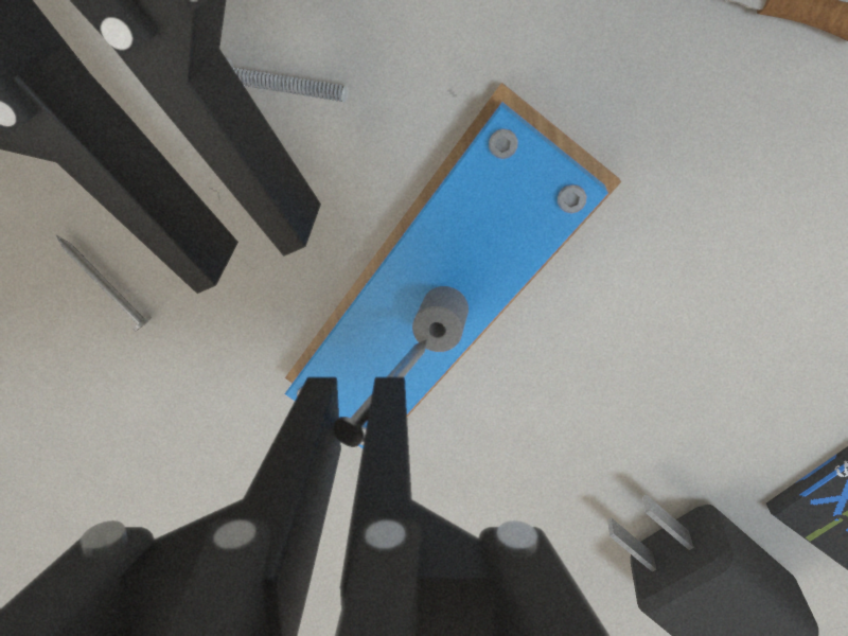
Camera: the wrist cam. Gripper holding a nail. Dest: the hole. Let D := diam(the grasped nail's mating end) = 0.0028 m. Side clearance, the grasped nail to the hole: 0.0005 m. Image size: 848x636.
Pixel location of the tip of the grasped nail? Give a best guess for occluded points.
[427, 339]

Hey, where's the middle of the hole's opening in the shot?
[437, 330]

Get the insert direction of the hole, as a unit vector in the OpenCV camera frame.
[0.18, -0.41, 0.89]

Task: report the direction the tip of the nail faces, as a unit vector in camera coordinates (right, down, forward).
[0.43, -0.47, 0.77]

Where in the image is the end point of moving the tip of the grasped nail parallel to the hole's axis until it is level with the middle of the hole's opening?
[427, 338]

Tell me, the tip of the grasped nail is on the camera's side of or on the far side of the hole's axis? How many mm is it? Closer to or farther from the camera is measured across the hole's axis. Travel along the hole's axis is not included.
Far side, 2.8 mm

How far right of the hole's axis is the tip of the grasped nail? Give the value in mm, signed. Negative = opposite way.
-1.3

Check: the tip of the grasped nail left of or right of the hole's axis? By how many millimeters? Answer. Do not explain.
Left, 1.3 mm

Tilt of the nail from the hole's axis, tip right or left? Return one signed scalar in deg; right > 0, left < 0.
+13

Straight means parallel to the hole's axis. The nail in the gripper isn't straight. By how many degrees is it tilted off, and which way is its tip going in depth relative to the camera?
10°, tip toward the camera

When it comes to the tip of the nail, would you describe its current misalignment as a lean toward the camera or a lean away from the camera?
Toward
